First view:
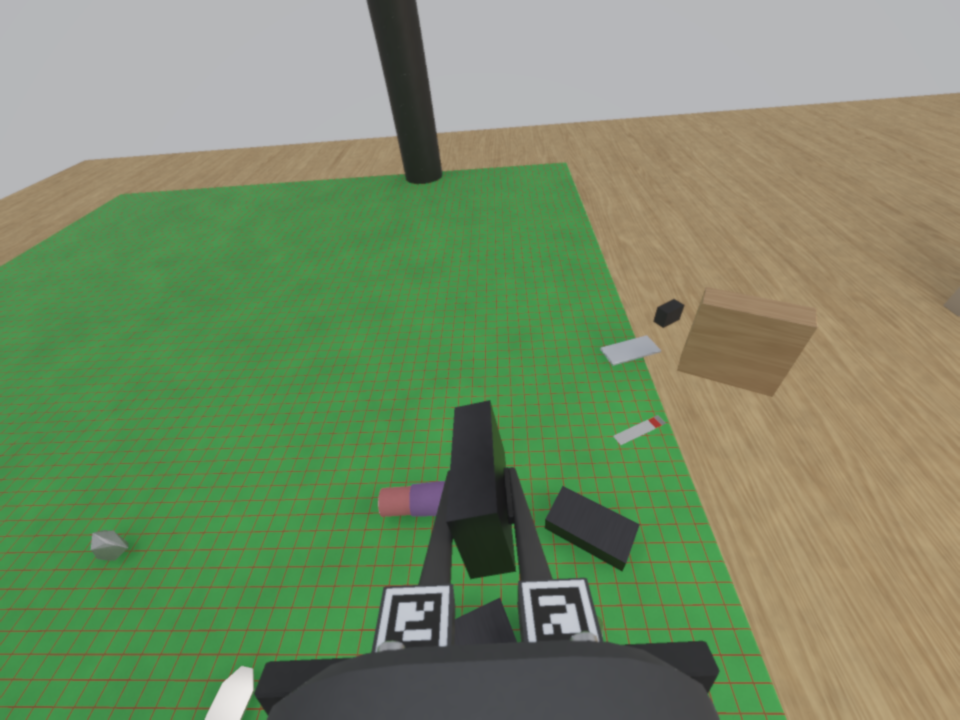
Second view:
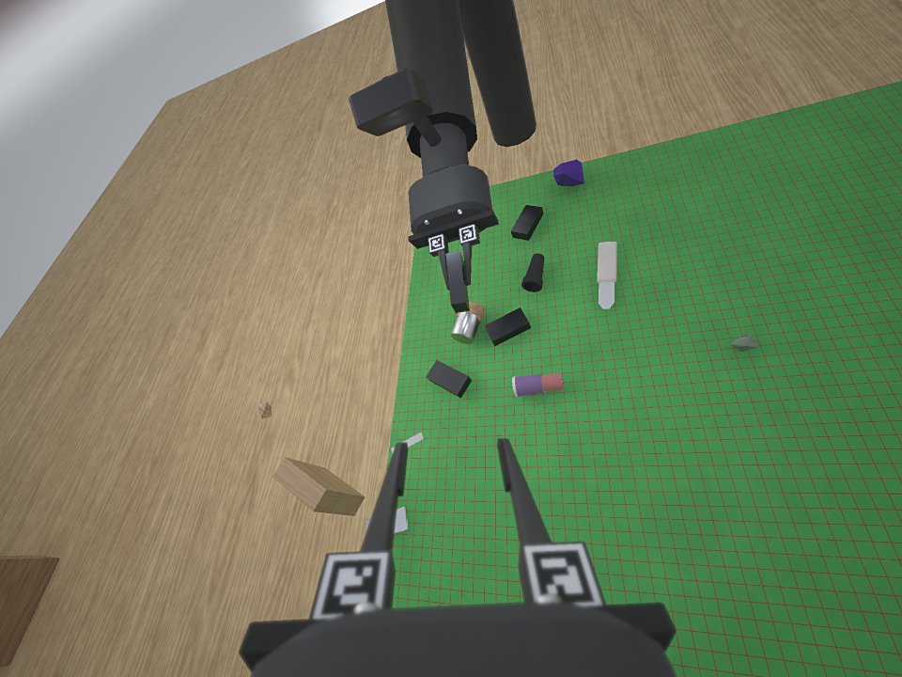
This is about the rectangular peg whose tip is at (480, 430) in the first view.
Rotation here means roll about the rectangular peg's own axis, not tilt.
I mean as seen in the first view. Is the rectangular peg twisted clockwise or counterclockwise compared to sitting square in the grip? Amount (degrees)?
counterclockwise, 12°
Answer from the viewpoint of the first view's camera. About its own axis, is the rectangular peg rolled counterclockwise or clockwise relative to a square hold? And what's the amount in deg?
counterclockwise, 12°
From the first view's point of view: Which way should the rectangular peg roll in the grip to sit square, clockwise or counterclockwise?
clockwise
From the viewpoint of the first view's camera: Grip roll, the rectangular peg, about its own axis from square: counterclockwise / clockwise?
counterclockwise
